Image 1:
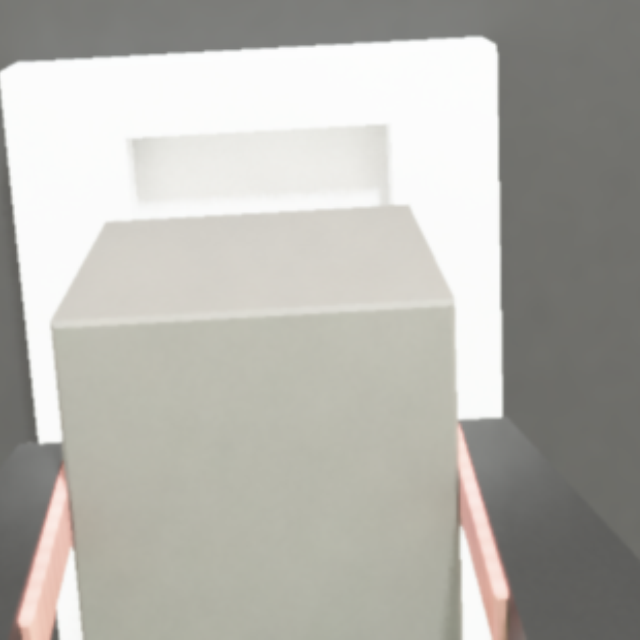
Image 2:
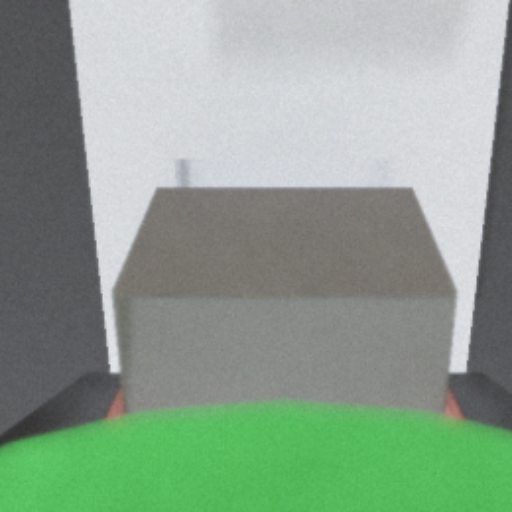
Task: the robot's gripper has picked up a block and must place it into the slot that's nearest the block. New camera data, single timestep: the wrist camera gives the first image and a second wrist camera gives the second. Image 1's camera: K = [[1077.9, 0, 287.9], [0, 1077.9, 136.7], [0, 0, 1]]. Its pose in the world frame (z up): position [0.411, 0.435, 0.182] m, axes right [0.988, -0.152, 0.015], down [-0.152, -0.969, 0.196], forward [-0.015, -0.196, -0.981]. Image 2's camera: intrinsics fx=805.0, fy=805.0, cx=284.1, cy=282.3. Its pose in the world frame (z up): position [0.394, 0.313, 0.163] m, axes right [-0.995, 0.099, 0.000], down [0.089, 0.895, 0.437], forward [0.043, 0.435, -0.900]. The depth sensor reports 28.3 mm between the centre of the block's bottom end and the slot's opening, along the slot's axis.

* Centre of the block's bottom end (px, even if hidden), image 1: (266, 353)
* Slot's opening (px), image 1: (265, 257)
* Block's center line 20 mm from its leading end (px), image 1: (265, 418)
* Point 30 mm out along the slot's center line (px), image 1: (264, 324)
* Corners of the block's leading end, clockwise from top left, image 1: (110, 223), (404, 206), (413, 477), (134, 493)
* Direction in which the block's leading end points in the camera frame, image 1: [-0.02, -0.20, 0.98]
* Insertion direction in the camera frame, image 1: [-0.02, -0.20, 0.98]
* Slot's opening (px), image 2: (284, 258)
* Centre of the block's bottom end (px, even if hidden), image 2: (284, 300)
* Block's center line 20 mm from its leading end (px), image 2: (284, 361)
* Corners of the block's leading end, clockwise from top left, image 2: (160, 189), (408, 189), (393, 397), (175, 397)
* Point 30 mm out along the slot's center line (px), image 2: (284, 330)
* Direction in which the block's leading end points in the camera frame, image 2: [0.00, -0.44, 0.90]
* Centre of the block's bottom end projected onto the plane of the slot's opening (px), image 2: (284, 236)
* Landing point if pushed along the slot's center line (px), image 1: (267, 286)

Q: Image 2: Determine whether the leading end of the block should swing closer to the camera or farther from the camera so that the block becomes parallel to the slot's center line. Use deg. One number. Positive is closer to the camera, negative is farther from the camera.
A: 0

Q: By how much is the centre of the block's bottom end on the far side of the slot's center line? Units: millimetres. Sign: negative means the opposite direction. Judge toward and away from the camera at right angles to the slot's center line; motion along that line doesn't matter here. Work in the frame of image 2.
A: -4.9

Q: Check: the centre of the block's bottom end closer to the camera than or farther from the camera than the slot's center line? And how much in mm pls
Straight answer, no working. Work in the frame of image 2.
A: 4.9 mm closer

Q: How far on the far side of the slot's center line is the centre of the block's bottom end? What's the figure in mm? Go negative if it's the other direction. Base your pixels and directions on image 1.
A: 4.9
